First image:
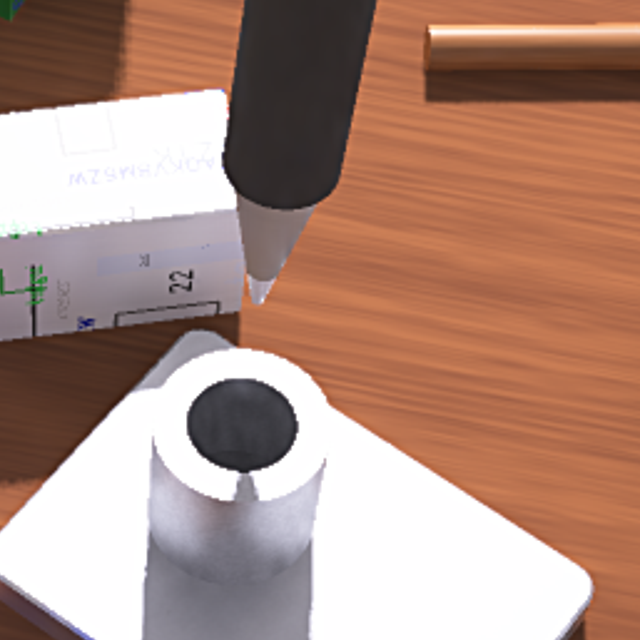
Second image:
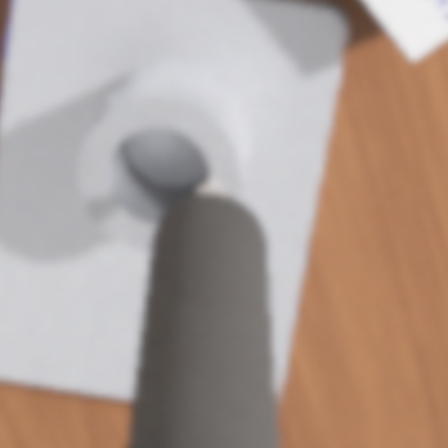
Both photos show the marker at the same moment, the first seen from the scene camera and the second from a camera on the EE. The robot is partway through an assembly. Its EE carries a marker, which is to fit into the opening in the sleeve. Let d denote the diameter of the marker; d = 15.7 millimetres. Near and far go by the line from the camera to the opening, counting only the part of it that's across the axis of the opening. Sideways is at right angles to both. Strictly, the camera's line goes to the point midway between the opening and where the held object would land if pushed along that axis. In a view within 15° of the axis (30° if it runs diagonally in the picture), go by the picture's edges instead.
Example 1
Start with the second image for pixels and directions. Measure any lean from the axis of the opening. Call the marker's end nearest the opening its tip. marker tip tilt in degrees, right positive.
-4.4
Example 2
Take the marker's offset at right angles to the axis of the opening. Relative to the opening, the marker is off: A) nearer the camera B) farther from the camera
A
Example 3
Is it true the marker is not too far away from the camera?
Yes
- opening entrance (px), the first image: (242, 424)
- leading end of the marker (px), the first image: (257, 300)
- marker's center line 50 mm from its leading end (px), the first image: (303, 37)
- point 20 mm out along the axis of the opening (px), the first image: (252, 345)
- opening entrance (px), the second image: (158, 176)
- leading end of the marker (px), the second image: (211, 184)
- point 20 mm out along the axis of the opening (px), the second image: (142, 217)
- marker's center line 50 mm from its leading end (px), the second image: (207, 312)
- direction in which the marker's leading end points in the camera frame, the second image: [-0.10, -0.50, 0.86]
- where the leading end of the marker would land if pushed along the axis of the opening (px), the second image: (221, 153)
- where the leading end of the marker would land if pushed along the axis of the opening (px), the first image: (249, 363)
